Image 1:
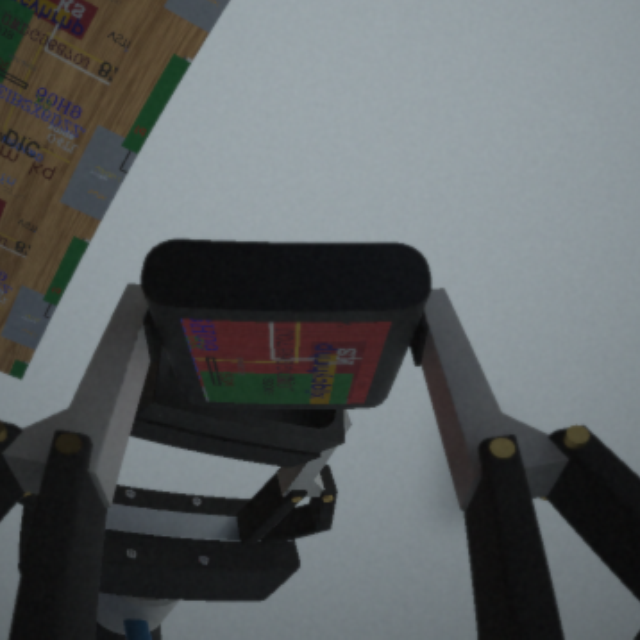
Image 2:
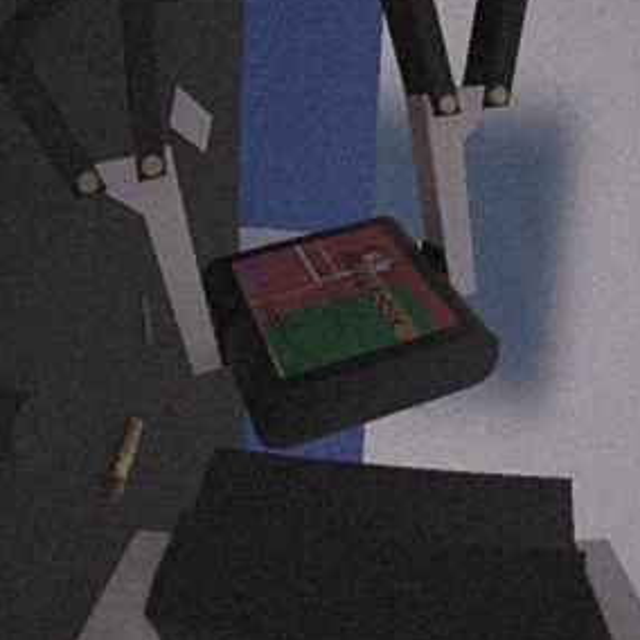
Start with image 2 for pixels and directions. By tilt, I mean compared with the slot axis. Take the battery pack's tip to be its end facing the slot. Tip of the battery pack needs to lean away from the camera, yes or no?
Yes

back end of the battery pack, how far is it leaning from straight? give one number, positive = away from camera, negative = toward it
+6°

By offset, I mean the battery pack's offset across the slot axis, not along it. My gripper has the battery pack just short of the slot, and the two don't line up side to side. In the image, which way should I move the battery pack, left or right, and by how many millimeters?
Right, 5.6 mm

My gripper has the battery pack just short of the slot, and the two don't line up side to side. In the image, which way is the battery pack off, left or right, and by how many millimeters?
Left, 5.6 mm

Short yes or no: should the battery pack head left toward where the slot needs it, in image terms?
No

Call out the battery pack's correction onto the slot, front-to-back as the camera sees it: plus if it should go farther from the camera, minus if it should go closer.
+6.0 mm

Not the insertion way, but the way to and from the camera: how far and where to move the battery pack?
6.0 mm farther from the camera

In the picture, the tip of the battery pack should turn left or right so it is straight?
left

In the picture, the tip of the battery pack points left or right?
right
